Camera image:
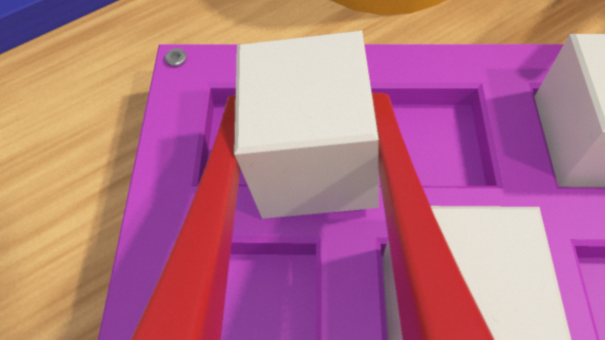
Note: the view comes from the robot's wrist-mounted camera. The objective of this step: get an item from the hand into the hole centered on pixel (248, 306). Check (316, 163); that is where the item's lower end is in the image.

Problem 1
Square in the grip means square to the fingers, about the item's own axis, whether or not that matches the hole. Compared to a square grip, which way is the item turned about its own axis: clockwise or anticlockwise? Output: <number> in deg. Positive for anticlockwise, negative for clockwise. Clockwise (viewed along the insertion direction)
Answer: 3
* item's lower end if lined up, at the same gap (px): (247, 304)

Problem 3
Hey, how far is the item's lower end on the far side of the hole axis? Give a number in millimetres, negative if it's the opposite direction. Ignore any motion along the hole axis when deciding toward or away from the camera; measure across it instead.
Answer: 27.8
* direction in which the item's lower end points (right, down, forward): [0.12, 0.57, 0.81]

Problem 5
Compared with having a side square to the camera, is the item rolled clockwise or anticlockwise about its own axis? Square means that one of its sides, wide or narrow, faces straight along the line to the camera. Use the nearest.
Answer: clockwise

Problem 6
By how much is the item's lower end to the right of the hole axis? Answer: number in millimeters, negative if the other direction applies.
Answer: 16.9

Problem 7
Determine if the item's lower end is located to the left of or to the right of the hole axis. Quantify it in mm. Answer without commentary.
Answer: 16.9 mm right
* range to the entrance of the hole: 11.4 cm
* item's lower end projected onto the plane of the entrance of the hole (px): (316, 166)

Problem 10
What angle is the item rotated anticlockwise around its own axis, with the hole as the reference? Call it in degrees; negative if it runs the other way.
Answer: 4

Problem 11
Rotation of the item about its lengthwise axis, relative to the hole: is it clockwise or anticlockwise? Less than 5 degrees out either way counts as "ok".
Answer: ok
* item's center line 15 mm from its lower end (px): (309, 126)

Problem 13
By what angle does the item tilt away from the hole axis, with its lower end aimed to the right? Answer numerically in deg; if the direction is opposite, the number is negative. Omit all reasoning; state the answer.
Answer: 6

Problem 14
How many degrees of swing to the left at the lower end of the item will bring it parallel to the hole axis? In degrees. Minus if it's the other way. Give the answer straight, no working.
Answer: 6
